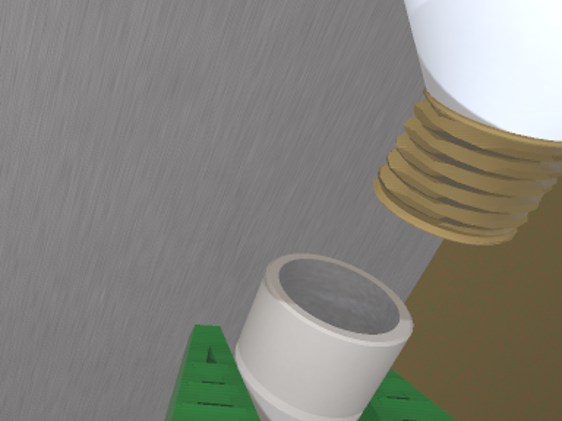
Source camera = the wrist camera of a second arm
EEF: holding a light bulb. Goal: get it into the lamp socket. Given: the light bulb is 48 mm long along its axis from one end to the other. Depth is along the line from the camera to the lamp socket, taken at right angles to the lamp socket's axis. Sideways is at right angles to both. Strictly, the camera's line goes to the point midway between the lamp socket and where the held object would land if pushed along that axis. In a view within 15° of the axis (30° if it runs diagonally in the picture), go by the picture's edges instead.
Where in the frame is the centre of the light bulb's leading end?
(437, 206)

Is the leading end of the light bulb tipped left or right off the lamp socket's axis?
left

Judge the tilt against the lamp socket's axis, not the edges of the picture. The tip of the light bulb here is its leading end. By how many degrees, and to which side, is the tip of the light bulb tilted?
3° to the left

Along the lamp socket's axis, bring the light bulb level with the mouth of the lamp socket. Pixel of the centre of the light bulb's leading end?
(376, 315)

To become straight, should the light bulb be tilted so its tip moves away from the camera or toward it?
It should be tilted so its tip moves toward the camera.

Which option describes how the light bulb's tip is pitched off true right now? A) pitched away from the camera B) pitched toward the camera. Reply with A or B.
A

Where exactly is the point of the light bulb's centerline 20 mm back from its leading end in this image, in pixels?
(544, 50)

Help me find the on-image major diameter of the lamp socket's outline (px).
130 px

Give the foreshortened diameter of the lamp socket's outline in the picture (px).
59 px

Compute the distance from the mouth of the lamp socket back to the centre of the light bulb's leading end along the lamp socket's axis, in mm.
18.0 mm

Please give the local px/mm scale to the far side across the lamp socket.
4.0

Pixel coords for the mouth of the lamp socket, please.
(336, 293)

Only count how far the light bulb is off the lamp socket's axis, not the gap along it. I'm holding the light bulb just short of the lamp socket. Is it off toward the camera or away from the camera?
It's off toward the camera.

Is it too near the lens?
Yes
